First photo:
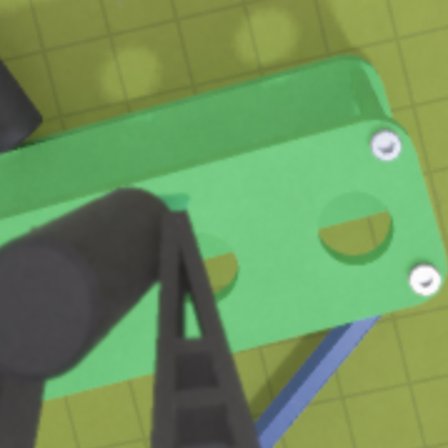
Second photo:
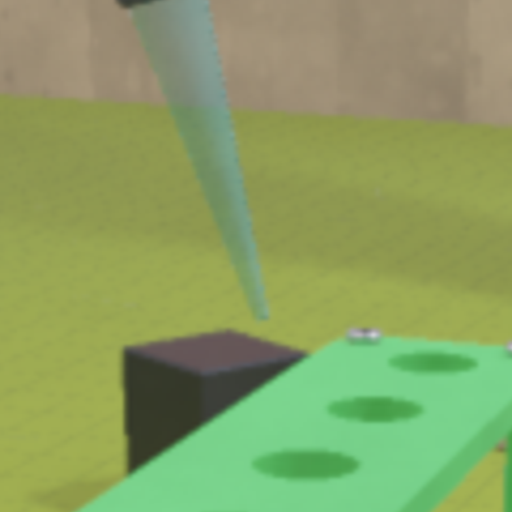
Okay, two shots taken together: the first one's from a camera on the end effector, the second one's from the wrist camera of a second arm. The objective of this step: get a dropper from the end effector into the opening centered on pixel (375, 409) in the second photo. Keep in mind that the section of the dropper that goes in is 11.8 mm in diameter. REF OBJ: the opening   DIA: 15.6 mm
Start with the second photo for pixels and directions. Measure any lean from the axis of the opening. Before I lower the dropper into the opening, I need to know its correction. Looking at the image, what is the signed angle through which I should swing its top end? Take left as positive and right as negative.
-16.0°
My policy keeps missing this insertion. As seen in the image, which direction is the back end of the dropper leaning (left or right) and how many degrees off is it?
Left, 16.0 degrees
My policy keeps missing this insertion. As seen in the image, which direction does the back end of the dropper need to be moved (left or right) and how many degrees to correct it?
Right, 16.0 degrees
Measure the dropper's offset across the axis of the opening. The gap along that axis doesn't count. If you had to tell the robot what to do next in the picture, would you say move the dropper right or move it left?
I'd say move it right.
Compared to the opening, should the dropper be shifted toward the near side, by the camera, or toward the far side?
Toward the near side, 8.9 mm.
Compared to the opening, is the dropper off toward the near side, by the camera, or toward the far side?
Toward the far side, 8.9 mm.
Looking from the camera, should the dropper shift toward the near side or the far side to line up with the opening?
Near side
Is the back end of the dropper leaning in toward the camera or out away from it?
away
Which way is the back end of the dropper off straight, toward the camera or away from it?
Away from the camera, by 3.0°.
